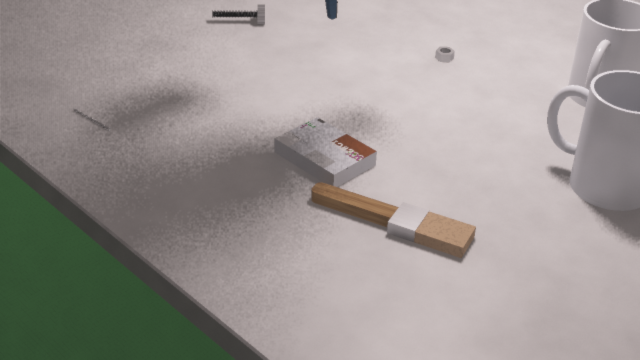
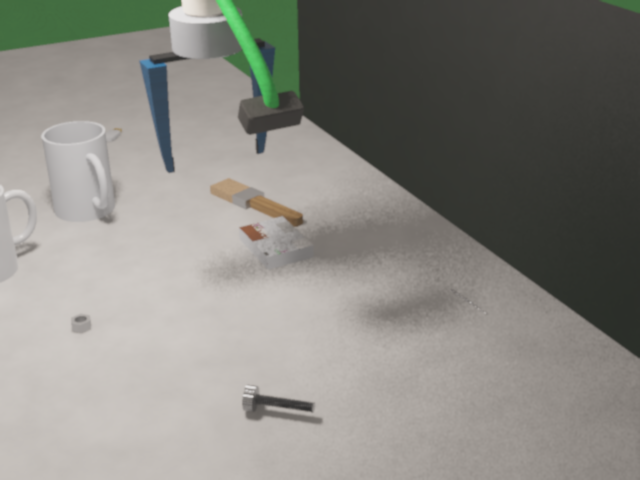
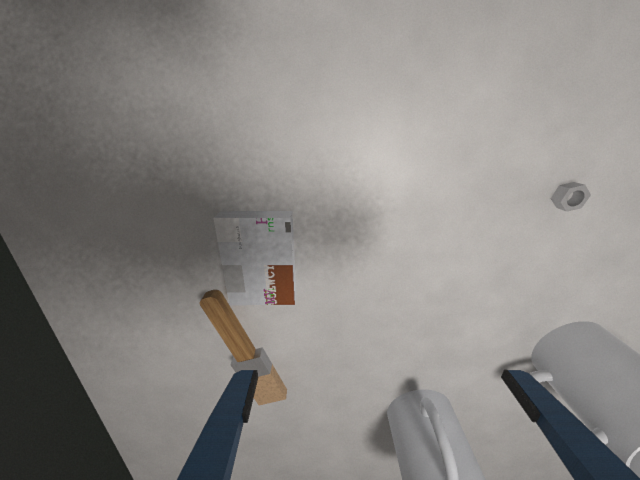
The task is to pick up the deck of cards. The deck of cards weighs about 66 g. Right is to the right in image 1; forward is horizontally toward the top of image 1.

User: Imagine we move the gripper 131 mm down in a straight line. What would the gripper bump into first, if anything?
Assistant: The deck of cards
